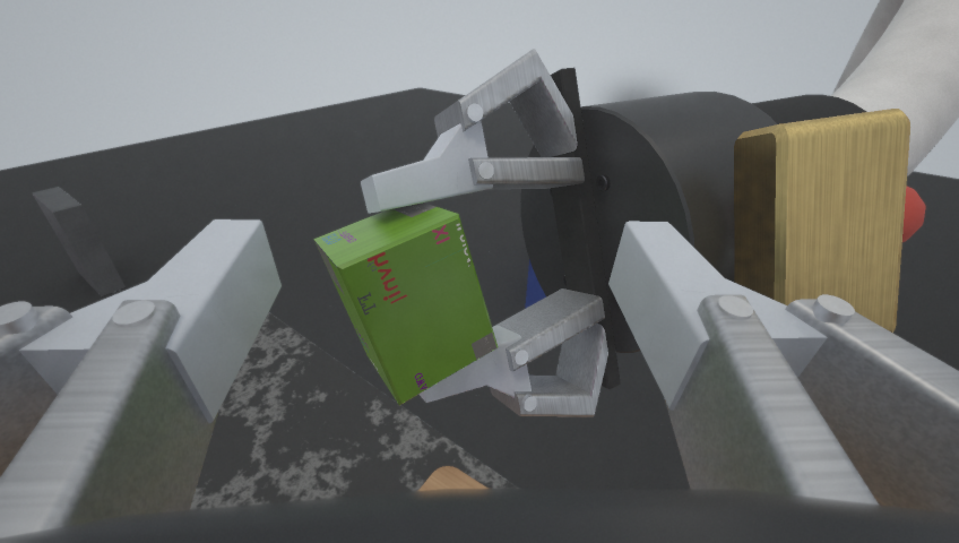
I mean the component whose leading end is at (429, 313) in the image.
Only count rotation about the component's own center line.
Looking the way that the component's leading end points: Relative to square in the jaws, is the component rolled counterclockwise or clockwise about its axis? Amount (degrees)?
clockwise, 9.9°
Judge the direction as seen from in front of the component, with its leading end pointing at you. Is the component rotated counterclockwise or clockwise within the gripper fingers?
counterclockwise
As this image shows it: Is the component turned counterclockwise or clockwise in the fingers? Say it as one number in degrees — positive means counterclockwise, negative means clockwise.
9.9
